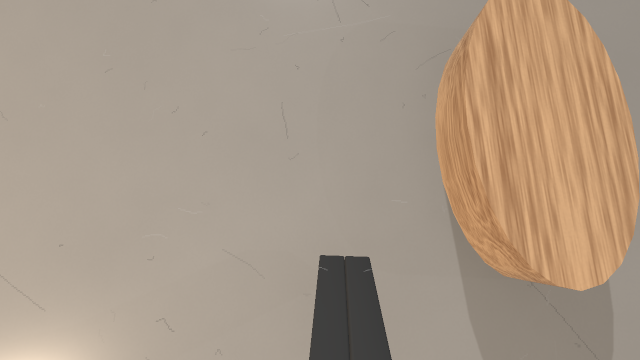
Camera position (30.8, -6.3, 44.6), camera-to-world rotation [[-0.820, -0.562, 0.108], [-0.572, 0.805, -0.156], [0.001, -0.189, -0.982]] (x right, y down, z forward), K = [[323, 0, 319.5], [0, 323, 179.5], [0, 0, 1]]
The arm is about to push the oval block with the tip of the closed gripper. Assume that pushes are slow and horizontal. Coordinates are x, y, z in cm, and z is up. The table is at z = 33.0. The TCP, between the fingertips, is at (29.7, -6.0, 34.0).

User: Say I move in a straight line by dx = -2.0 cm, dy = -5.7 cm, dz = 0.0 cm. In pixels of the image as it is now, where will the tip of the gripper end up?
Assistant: (488, 162)

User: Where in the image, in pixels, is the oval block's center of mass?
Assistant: (523, 135)

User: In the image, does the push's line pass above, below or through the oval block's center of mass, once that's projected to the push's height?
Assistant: Through it

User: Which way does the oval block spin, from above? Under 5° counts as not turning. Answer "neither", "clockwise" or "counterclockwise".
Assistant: neither

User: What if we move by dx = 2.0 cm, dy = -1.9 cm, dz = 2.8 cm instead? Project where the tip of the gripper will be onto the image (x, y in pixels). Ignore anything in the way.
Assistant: (326, 168)

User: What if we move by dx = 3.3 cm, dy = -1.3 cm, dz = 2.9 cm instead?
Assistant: (271, 154)
